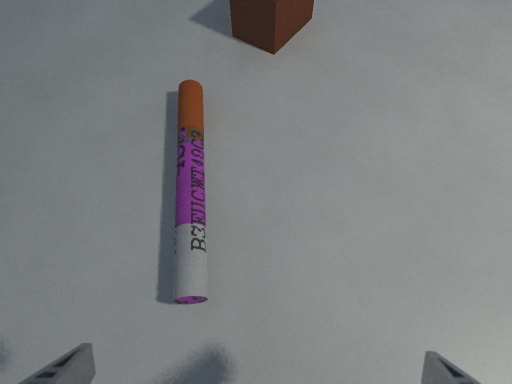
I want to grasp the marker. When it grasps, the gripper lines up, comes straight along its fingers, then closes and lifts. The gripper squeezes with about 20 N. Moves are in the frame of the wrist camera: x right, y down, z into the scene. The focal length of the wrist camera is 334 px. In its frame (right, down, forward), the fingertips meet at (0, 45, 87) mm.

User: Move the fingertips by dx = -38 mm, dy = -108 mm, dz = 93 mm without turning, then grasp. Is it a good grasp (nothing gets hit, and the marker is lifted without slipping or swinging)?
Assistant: No.

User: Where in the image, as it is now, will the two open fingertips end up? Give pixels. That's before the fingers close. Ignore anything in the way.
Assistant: (106, 73) and (265, 73)

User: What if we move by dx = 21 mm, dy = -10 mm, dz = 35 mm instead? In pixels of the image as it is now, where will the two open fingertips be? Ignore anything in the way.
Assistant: (195, 285) and (431, 289)

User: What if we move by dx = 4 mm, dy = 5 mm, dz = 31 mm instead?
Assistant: (147, 329) and (390, 334)

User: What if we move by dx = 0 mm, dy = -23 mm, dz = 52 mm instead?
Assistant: (154, 242) and (360, 245)

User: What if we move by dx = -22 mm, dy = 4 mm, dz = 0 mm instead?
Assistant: (12, 373) and (339, 382)

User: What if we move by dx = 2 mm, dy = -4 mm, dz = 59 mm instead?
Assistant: (162, 282) and (359, 286)

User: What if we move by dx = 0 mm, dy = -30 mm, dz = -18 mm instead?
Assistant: (52, 257) and (466, 264)

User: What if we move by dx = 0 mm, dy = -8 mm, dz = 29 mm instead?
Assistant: (133, 294) and (381, 299)

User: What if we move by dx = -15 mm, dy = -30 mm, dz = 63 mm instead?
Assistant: (127, 223) and (318, 226)
